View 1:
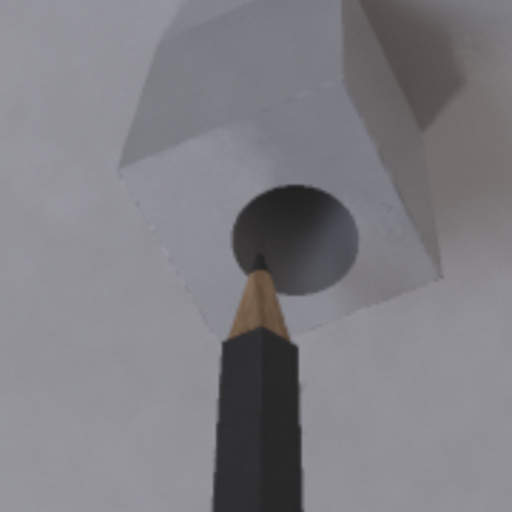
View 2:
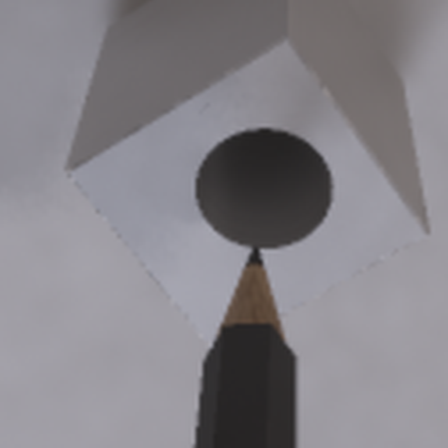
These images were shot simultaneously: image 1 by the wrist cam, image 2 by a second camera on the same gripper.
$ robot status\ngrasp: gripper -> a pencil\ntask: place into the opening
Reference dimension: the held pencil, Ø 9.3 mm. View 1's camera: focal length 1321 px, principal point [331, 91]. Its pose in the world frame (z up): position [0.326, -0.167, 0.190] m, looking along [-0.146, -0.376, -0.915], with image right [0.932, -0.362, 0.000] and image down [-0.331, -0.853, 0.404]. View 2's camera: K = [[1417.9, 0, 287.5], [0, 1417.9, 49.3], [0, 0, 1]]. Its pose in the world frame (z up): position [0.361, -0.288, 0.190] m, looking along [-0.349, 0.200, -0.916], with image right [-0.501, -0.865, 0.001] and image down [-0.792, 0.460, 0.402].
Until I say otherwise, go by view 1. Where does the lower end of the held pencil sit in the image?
[260, 256]
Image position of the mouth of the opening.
[295, 241]
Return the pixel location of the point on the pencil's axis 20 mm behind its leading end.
[258, 352]
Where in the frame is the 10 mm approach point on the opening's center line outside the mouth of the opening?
[293, 283]
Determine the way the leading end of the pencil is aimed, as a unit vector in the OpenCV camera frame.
[-0.04, -0.40, 0.91]
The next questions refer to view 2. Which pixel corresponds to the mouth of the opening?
[264, 190]
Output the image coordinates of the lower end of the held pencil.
[255, 250]
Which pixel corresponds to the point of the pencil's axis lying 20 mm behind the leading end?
[250, 348]
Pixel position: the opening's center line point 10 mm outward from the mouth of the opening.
[263, 234]
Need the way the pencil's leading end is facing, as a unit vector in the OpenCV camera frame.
[0.00, -0.36, 0.93]
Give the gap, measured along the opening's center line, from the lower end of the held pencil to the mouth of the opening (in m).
0.0064
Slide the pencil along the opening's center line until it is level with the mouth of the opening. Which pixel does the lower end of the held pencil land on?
[256, 222]
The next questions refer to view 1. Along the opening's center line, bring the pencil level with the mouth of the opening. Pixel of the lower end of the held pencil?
[262, 230]
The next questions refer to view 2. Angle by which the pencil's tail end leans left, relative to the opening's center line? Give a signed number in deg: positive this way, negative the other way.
0.4
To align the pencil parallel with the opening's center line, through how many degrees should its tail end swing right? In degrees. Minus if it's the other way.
0.4
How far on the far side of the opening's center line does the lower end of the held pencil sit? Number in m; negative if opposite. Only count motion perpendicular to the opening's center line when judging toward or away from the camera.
0.0044
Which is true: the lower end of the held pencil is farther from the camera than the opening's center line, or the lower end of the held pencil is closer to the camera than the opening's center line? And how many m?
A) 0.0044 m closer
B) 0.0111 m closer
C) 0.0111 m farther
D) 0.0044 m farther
D
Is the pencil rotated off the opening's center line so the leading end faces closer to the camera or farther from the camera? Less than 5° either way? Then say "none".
none
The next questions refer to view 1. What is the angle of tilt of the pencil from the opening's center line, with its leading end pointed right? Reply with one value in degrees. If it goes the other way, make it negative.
-2.4
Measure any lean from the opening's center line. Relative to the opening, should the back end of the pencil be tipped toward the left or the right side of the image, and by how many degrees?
Toward the left side, 2.4 degrees
